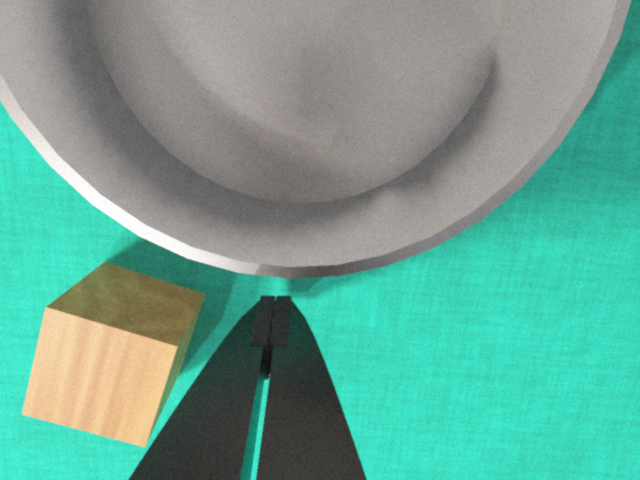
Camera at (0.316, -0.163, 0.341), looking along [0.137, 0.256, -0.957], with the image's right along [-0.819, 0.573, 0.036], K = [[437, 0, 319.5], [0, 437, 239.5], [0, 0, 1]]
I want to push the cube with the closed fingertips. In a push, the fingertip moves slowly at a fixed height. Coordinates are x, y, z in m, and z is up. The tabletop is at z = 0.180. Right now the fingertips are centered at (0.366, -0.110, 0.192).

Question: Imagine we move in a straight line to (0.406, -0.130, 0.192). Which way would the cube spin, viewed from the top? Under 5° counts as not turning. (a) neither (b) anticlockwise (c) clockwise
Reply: b
